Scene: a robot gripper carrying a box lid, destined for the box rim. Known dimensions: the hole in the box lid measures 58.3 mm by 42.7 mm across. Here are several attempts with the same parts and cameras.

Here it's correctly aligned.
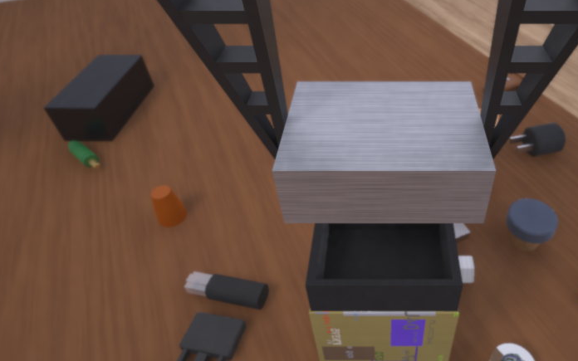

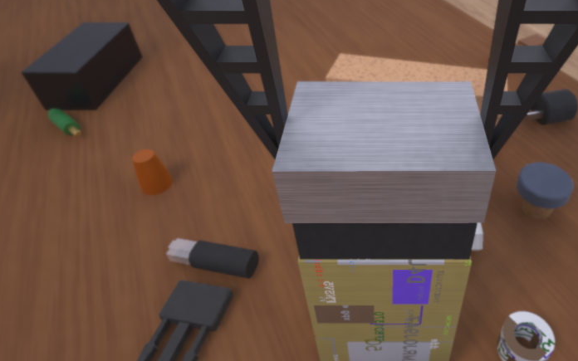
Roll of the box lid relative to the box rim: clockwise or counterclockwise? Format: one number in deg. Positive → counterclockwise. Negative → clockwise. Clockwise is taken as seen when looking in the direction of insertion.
0
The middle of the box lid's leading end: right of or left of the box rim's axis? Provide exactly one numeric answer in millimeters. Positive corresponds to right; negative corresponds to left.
-0.2
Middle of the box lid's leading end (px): [384, 172]
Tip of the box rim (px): [384, 176]

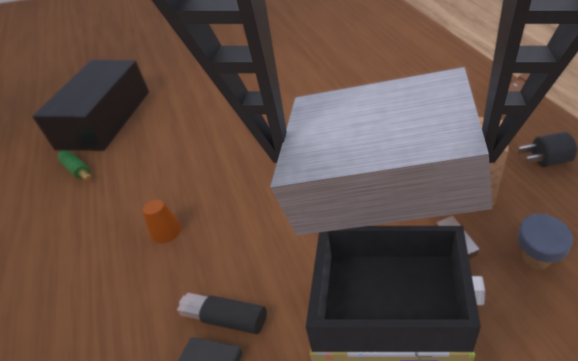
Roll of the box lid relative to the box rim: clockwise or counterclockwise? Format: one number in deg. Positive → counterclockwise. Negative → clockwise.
0
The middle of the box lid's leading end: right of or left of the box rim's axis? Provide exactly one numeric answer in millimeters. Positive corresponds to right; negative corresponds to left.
-1.2
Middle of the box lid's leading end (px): [390, 172]
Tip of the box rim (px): [392, 271]

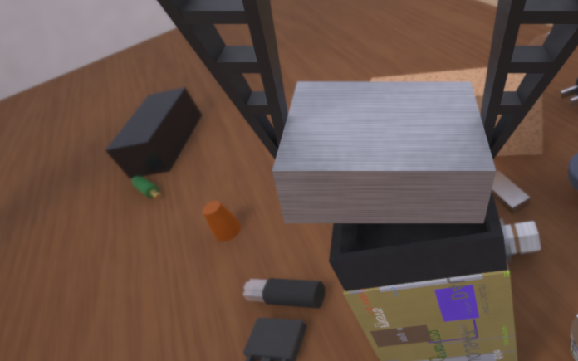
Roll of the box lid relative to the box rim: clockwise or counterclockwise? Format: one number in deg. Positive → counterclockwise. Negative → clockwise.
0
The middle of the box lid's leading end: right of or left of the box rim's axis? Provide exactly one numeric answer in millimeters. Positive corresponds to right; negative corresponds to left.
-5.9
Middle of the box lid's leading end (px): [384, 172]
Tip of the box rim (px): [410, 201]

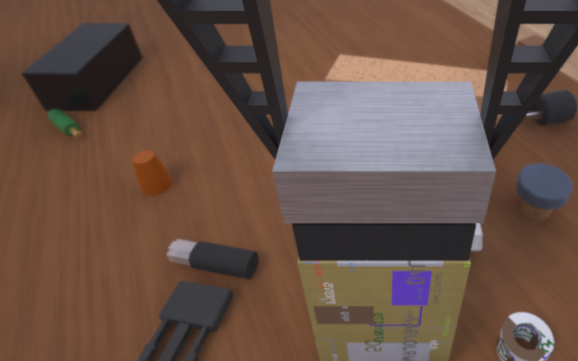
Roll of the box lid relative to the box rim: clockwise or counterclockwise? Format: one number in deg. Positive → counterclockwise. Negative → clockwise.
0
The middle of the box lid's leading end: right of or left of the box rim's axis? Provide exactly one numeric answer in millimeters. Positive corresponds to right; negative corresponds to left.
0.0
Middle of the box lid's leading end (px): [384, 172]
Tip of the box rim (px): [384, 178]
